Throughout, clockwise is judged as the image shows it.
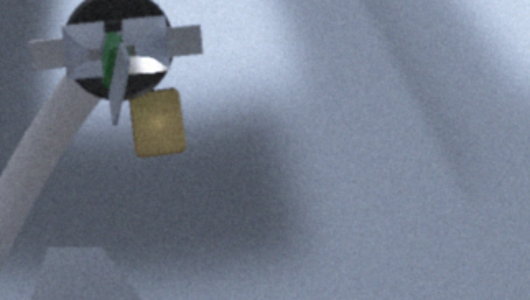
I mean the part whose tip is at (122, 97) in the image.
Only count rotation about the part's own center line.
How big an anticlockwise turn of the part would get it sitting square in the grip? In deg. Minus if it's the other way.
+17
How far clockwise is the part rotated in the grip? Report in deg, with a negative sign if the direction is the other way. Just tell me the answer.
+17
